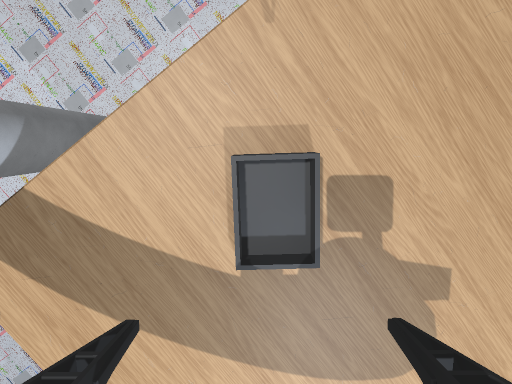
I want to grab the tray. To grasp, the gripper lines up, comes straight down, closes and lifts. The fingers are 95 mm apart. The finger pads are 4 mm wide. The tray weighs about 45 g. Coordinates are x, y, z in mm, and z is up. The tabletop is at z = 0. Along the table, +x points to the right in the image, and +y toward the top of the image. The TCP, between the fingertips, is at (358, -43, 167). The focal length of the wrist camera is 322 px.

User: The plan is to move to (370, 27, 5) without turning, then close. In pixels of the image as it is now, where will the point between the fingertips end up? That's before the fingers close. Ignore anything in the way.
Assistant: (275, 139)

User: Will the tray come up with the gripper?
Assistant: No
